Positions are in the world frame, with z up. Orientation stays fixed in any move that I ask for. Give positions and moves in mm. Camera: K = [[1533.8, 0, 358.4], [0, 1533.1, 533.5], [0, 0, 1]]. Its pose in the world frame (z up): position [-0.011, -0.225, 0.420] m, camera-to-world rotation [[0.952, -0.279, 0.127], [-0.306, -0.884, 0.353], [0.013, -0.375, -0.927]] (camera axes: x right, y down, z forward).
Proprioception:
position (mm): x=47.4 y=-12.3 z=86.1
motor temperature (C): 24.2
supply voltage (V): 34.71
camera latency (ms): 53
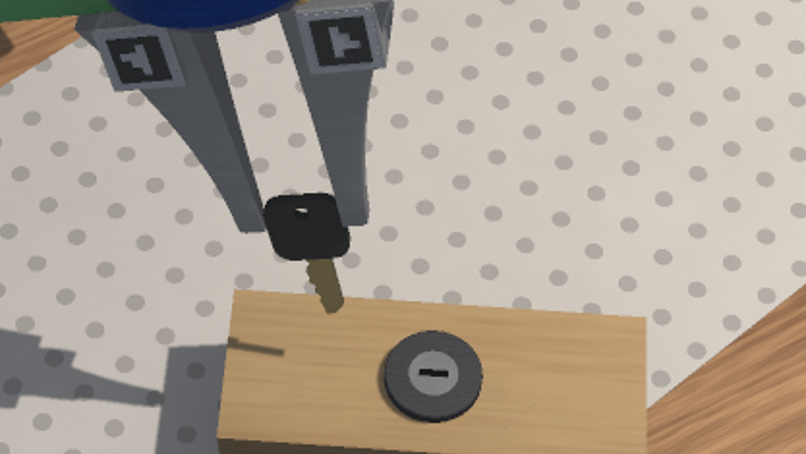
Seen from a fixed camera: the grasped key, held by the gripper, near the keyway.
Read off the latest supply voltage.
34.71 V
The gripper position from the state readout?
x=47.4 y=-12.3 z=86.1
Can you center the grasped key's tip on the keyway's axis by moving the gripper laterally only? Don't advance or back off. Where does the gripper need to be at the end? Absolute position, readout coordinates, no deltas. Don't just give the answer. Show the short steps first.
Now at x=47.4 y=-12.3 z=86.1
Move by x=24.6 y=-17.7 z=0.0
x: 47.4 + 24.6 = 72.0
y: -12.3 - 17.7 = -30.0
z: 86.1 + 0.0 = 86.1
So: x=72.0 y=-30.0 z=86.1
